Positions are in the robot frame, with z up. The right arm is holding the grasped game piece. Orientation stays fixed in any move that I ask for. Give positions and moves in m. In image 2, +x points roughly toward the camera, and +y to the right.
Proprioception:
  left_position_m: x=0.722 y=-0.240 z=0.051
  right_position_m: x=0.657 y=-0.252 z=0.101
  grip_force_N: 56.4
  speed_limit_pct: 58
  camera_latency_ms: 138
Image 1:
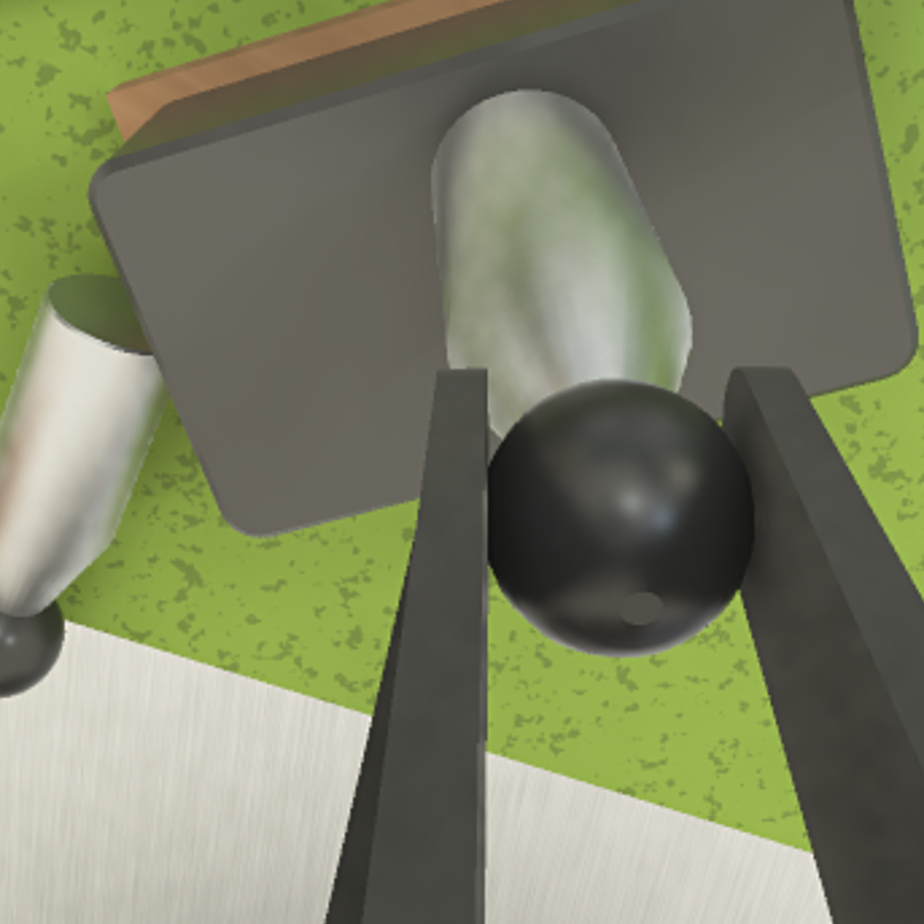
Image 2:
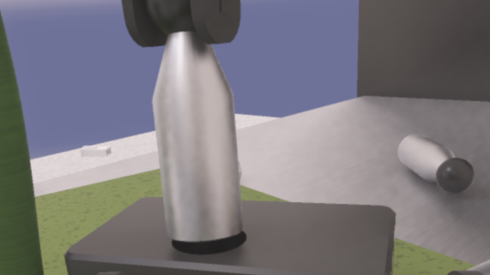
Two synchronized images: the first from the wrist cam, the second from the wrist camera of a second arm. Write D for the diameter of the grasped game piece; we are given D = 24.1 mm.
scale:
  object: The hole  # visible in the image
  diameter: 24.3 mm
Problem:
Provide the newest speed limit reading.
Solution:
58%
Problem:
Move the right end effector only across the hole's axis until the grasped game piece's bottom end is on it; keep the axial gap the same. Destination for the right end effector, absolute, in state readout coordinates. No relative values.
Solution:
x=0.655 y=-0.251 z=0.101
